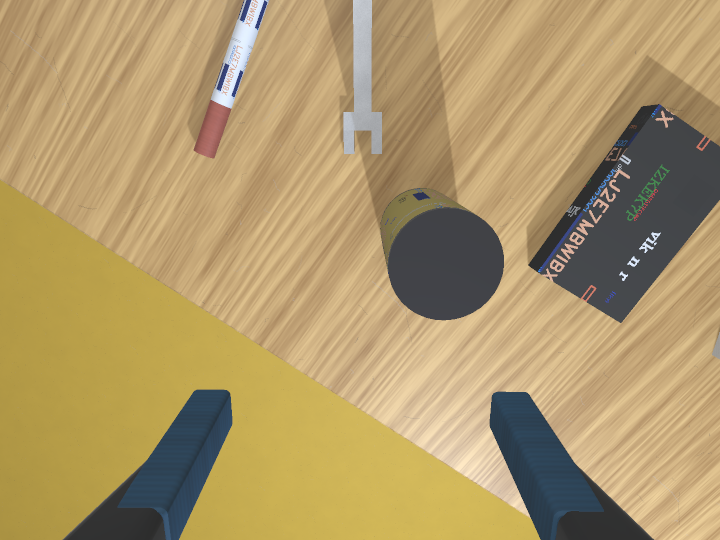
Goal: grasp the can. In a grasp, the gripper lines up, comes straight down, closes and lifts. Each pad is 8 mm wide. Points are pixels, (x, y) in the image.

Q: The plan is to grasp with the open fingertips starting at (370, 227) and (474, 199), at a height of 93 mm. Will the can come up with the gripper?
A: No

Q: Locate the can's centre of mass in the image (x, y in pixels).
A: (430, 243)
